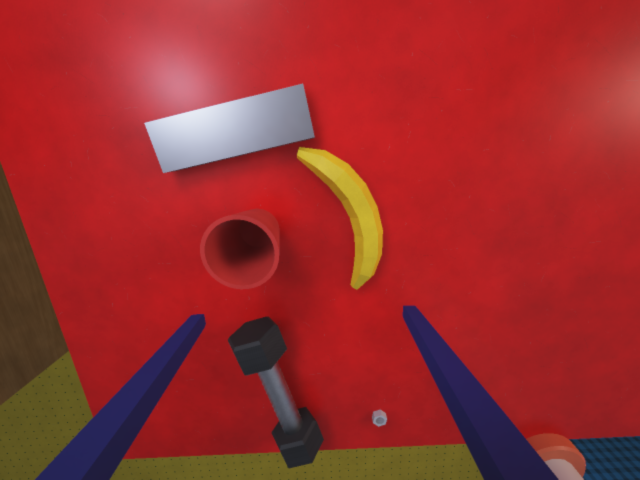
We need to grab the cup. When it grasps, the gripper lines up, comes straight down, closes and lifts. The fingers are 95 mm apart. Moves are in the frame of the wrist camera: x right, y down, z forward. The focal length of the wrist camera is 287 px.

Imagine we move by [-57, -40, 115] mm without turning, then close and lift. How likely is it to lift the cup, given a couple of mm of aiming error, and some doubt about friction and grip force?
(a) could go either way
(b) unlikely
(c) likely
c

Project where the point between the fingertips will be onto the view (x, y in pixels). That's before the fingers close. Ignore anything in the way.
[246, 235]

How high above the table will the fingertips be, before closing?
43 mm

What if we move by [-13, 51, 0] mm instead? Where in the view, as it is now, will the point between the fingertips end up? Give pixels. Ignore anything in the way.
[275, 420]

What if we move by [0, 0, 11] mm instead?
[304, 309]

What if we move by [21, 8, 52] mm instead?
[340, 306]
